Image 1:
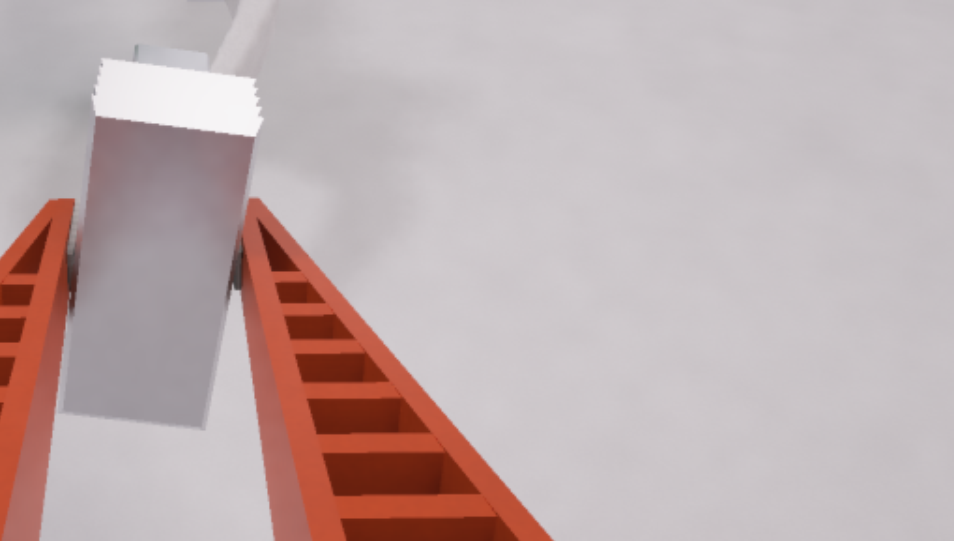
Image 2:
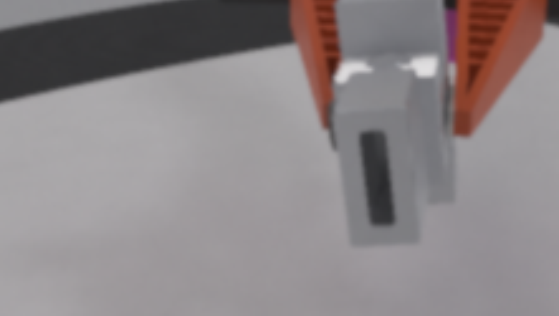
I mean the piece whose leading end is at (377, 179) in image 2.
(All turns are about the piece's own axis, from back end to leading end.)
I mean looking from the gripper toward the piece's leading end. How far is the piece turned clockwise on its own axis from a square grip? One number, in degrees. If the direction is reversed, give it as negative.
+8
